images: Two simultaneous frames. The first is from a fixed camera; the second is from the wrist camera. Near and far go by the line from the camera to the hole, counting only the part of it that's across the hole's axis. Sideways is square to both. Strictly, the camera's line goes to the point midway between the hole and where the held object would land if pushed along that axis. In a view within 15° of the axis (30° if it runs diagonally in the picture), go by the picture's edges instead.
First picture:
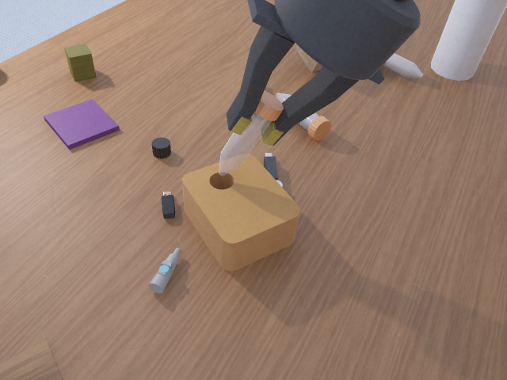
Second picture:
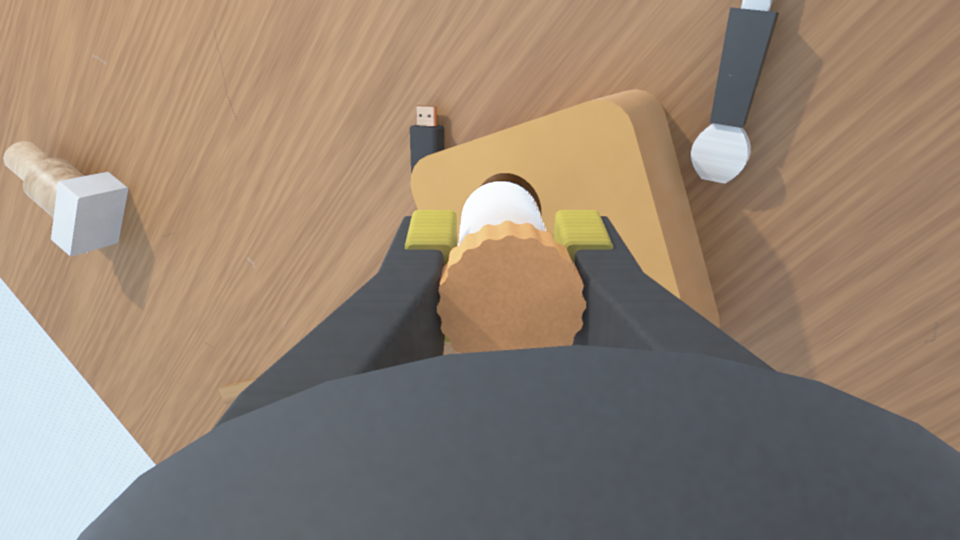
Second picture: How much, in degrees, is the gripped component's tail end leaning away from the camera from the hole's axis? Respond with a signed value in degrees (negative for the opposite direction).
-24
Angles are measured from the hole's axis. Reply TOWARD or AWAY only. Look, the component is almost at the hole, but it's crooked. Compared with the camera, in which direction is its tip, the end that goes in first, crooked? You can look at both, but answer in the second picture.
AWAY
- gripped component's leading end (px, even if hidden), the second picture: (498, 205)
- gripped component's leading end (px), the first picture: (221, 173)
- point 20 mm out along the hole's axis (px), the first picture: (222, 163)
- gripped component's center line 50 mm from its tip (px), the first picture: (250, 129)
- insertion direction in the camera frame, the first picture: [-0.07, 0.70, 0.71]
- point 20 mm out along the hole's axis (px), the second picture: (476, 225)
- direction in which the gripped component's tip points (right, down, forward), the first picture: [-0.50, 0.69, 0.53]
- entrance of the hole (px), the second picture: (507, 209)
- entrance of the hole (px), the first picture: (221, 180)
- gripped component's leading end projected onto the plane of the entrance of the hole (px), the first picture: (221, 178)
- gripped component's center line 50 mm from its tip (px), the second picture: (505, 256)
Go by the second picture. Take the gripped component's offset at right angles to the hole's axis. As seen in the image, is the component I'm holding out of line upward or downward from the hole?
upward
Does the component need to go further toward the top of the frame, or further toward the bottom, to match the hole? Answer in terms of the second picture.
Further toward the bottom
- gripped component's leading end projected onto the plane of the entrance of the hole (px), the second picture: (507, 201)
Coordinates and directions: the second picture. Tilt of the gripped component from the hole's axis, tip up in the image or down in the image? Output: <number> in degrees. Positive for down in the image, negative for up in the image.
-12
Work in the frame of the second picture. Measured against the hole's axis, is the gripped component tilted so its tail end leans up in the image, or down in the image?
down
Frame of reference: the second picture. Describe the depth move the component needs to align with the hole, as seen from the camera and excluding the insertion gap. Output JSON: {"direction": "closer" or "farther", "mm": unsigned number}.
{"direction": "farther", "mm": 1.1}
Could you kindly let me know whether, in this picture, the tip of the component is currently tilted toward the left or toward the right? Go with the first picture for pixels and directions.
The tip is tilted toward the left.
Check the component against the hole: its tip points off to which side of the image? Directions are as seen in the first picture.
Left
